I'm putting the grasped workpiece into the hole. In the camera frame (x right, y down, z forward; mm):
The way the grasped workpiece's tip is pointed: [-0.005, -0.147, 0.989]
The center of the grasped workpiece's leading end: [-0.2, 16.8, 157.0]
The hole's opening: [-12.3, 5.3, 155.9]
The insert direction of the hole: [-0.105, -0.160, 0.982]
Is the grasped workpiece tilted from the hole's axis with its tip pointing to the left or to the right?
Right

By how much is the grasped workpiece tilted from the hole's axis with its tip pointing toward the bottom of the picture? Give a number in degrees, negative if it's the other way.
1

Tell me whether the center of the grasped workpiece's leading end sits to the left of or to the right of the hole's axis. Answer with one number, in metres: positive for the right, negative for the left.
0.0120

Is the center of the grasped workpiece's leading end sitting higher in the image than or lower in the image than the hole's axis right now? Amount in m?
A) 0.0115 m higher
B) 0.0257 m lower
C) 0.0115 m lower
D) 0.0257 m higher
C
